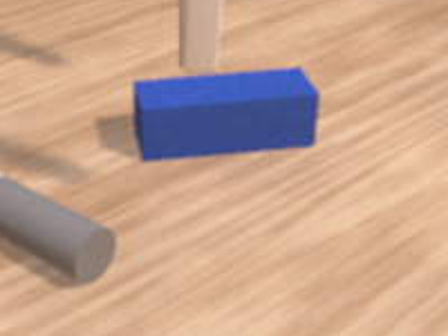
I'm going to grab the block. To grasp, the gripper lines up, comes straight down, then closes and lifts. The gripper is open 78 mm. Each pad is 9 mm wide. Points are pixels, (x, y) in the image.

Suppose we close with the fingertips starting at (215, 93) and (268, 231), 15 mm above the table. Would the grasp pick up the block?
No
